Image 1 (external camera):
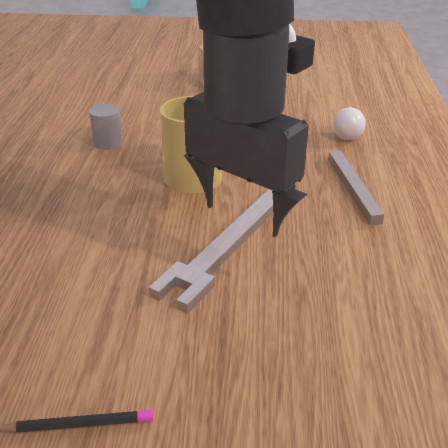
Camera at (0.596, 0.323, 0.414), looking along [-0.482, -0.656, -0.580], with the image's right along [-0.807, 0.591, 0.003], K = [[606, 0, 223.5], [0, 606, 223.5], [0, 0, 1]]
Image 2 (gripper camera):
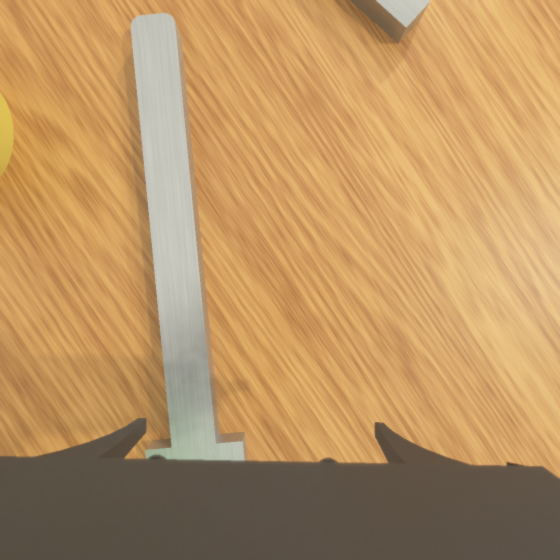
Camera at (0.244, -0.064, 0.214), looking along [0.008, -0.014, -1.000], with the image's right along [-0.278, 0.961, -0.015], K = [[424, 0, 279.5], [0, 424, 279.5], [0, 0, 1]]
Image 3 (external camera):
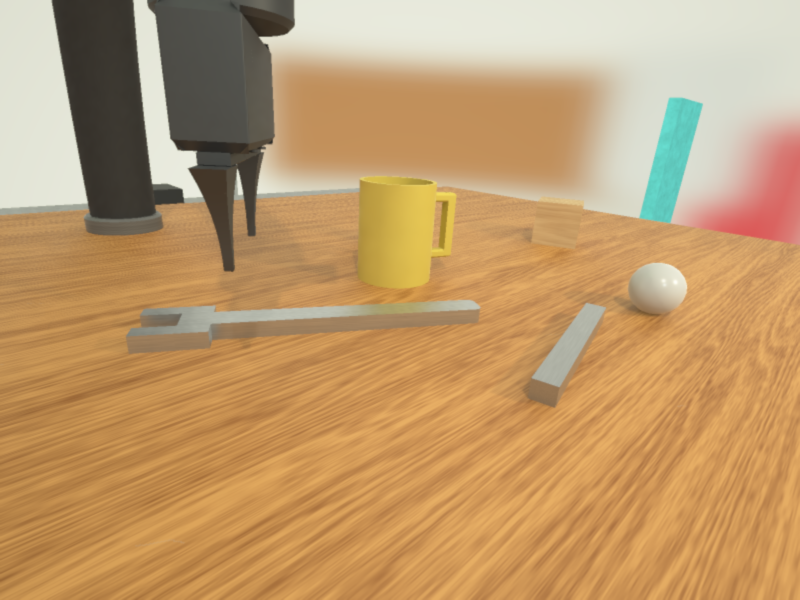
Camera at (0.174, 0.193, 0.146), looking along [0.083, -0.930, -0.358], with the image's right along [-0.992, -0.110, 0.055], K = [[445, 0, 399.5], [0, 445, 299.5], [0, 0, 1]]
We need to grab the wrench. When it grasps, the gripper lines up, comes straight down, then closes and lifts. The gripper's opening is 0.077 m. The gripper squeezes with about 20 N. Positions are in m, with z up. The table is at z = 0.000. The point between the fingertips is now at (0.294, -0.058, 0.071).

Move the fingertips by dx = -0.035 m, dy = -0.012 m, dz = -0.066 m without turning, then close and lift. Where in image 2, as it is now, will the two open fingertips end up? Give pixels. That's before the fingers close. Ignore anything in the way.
(186, 303) and (342, 305)

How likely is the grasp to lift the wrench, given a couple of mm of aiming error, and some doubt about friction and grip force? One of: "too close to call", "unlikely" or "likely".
unlikely

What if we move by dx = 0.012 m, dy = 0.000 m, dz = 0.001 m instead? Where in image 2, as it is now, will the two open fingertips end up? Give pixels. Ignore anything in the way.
(135, 460) and (365, 465)

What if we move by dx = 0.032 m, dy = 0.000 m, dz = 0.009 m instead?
(109, 530) and (352, 535)

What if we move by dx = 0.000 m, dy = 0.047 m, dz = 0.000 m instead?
(280, 464) and (510, 468)

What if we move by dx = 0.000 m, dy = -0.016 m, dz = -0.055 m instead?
(153, 374) and (317, 377)
